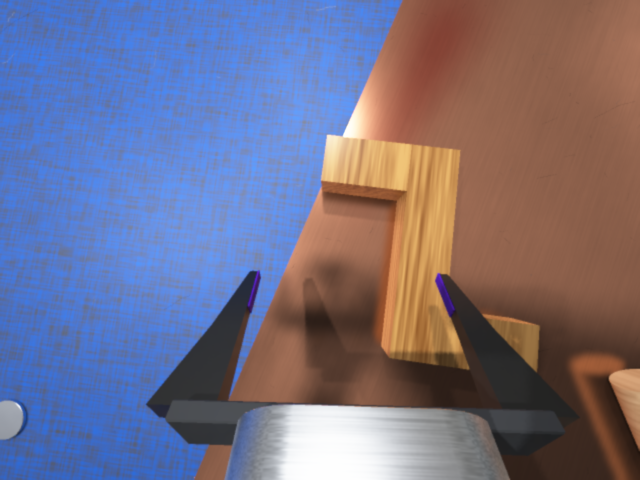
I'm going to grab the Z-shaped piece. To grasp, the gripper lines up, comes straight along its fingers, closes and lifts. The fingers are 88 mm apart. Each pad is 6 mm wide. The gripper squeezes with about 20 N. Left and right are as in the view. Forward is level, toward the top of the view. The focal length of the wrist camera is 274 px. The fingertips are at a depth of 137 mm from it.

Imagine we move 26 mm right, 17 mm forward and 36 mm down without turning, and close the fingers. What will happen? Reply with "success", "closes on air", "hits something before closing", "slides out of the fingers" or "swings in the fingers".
success

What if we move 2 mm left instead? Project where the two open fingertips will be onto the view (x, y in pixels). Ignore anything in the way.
[257, 273] and [432, 276]

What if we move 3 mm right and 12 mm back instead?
[265, 298] and [443, 301]

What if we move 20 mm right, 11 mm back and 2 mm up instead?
[298, 296] and [480, 299]

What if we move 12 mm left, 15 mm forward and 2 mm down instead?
[239, 245] and [410, 247]
